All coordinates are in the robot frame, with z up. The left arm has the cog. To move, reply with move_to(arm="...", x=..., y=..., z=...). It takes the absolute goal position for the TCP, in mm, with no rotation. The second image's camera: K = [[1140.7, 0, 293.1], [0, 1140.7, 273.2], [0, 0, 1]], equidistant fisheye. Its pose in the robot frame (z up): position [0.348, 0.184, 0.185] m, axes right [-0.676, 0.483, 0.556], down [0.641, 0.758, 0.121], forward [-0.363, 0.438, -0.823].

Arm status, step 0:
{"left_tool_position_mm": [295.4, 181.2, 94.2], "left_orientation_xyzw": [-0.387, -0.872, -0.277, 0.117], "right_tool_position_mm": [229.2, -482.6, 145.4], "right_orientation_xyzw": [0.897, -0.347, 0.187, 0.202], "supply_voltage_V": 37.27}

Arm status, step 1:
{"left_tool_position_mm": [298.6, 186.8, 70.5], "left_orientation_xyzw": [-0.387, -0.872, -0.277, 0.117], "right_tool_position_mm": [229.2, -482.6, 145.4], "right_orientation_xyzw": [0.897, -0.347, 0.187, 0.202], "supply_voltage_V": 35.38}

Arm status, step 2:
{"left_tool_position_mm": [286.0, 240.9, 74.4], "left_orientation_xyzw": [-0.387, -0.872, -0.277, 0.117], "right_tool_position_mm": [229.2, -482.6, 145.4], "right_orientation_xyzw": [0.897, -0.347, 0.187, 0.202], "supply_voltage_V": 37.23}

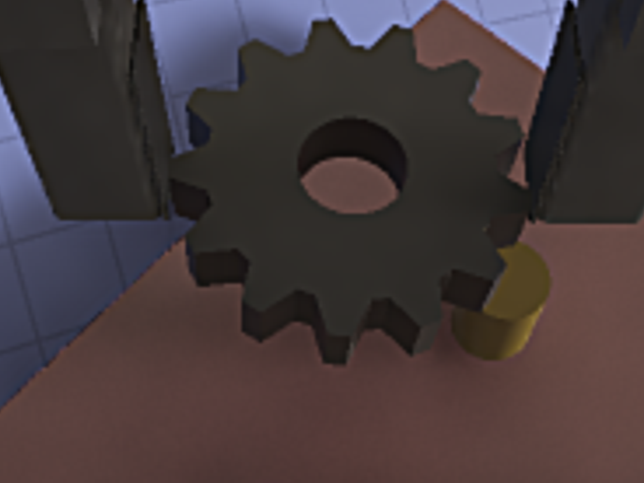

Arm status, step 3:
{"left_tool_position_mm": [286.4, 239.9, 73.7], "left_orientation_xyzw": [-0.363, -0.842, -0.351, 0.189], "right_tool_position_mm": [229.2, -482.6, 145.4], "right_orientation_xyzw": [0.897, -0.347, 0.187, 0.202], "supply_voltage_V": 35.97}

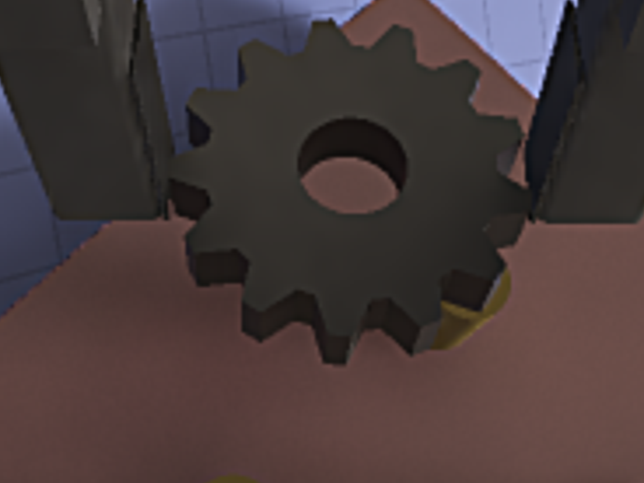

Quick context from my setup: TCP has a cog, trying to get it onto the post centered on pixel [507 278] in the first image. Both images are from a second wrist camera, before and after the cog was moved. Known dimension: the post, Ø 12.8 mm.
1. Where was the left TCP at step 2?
[286.0, 240.9, 74.4]
